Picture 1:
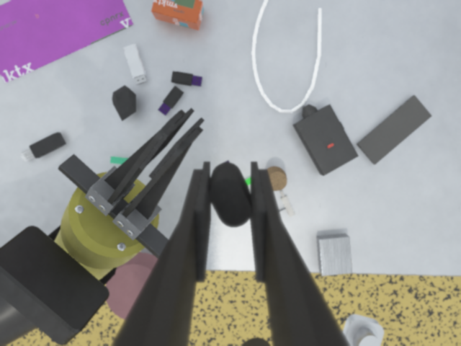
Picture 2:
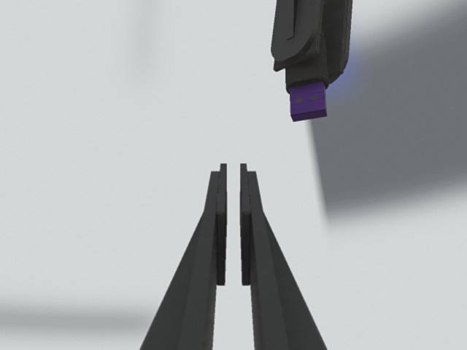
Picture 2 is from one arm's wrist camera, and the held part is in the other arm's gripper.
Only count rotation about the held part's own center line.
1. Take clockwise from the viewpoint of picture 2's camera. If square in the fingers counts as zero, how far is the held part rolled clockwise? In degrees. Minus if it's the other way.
26
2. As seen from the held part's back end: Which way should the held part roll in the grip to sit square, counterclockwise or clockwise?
clockwise
